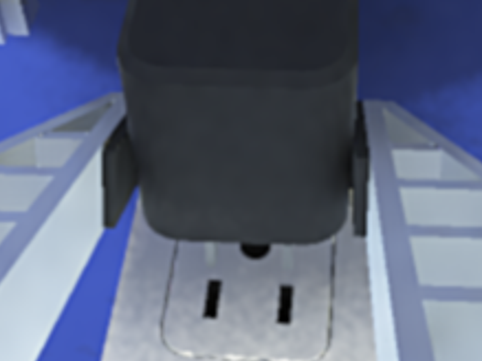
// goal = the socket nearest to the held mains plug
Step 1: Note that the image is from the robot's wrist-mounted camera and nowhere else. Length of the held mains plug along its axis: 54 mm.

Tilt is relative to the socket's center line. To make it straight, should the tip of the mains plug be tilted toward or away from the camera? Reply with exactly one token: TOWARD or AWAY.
AWAY

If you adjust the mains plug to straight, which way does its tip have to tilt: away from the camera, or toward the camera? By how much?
Away from the camera, 3 degrees

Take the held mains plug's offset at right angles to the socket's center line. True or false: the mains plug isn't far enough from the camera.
False
